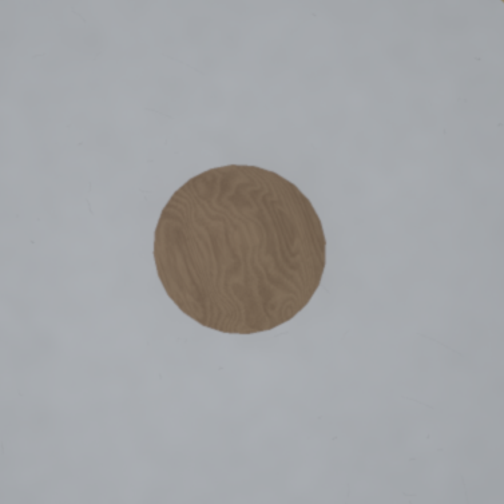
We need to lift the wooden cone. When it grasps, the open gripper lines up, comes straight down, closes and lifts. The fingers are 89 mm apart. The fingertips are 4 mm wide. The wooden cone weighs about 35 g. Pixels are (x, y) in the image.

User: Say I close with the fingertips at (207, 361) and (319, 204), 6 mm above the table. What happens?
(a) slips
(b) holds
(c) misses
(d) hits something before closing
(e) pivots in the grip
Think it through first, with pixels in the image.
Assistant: Way in: clear.
The fingers overlap it by 14 mm from their tips.
They meet a corner or a slope.
That's too steep for friction to hold.
Answer: a
